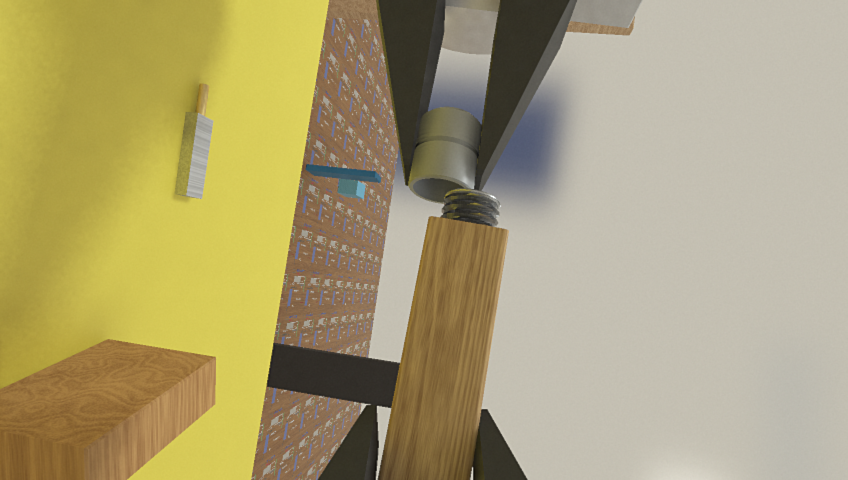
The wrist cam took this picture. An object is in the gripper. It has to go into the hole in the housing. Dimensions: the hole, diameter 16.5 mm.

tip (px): (472, 199)
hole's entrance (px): (440, 191)
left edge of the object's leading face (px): (446, 194)
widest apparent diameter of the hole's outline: 55 px
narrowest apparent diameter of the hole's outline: 23 px
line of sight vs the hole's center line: 65 degrees
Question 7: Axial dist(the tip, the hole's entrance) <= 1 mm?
no
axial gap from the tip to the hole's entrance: 5.6 mm
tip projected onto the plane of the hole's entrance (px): (475, 181)
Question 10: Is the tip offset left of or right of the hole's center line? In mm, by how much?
right, 9.5 mm
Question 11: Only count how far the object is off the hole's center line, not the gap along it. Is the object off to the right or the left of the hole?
It's off to the right.
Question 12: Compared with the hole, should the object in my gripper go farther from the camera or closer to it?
It should go farther from the camera.
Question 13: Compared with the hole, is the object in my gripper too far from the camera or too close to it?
It's too close to the camera.
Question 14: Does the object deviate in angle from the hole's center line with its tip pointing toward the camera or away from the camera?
toward
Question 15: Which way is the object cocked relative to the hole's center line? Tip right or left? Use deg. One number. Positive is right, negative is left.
2
